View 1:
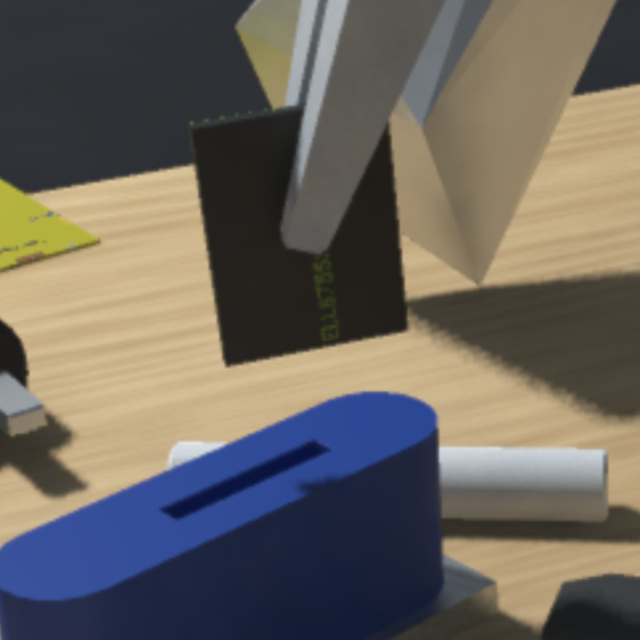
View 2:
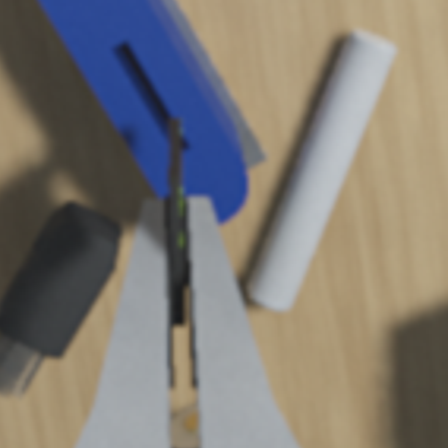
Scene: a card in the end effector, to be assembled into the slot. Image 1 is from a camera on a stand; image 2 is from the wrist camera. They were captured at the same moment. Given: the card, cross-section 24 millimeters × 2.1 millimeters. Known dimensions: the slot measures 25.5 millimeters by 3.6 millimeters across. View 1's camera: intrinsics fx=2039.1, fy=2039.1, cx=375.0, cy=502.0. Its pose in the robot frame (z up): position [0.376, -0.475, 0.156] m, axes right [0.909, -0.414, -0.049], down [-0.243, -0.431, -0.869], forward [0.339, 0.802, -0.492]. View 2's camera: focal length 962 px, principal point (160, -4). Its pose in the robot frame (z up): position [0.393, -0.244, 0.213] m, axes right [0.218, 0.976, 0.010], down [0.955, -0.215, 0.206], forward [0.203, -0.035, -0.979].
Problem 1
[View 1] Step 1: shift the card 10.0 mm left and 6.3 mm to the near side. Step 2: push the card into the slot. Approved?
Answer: Not yet. Swing the card's back end 2.6° right, pivoting on its leading end. Roll it 27.6° counterclockwise, as seen from its back end. Then make that move, and push it straight in.
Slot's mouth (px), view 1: (248, 478)
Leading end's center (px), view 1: (316, 346)
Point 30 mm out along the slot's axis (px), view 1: (228, 261)
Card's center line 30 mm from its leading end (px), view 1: (289, 124)
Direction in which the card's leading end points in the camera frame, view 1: [0.09, 0.85, 0.52]
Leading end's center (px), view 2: (177, 180)
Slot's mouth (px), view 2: (150, 99)
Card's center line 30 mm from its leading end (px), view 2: (177, 247)
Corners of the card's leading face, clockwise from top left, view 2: (169, 117), (181, 117), (185, 242), (174, 242)
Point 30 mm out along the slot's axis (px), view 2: (150, 155)
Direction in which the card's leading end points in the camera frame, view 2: [0.02, -0.16, 0.99]
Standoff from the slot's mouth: 14.9 mm
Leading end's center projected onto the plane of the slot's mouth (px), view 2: (175, 151)
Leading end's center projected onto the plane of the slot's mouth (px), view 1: (323, 449)
